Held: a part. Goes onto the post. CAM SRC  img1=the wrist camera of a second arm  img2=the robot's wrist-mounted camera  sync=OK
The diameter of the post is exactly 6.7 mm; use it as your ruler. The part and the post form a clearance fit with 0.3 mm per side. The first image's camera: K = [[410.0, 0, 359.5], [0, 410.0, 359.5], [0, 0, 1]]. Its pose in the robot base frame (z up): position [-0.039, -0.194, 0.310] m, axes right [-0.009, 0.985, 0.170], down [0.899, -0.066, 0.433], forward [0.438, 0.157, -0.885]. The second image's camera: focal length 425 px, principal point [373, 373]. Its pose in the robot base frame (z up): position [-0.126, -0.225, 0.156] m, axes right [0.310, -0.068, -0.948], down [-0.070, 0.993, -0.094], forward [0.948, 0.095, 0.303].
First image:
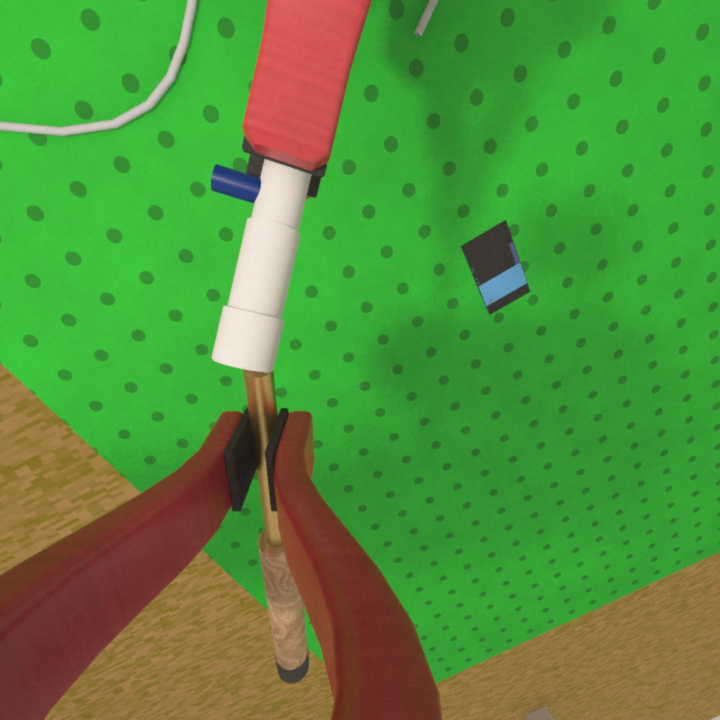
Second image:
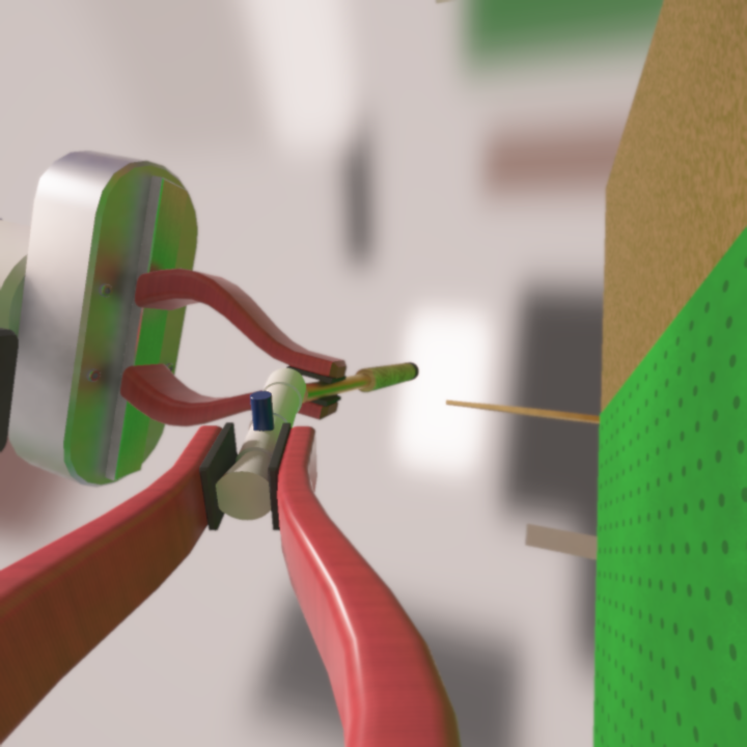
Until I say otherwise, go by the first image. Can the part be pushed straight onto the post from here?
Not yet. Tilt the part's back end 20° left and 23° toward the camera, pivoting on its leading end. Shift the part 3.2 mm right and 2.8 mm away from the camera. Then guide it straight on.
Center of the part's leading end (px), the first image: [242, 365]
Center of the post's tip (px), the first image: [258, 369]
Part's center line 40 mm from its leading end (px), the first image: [284, 182]
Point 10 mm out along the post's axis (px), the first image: [253, 330]
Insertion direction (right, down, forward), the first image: [-0.02, 0.87, 0.49]
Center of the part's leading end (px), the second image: [286, 385]
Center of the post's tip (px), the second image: [299, 393]
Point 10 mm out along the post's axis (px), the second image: [283, 397]
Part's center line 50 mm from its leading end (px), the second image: [253, 473]
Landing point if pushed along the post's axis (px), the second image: [292, 384]
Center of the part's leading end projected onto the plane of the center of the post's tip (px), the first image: [244, 378]
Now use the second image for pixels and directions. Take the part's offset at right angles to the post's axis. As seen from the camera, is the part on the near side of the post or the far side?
far
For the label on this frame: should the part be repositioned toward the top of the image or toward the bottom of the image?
Bottom
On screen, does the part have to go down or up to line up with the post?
Down
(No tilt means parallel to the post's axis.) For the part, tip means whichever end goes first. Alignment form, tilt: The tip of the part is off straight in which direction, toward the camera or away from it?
The tip is off straight by 20° away from the camera.
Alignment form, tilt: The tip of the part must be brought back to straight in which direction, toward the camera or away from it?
The tip must be brought back 20° toward the camera.
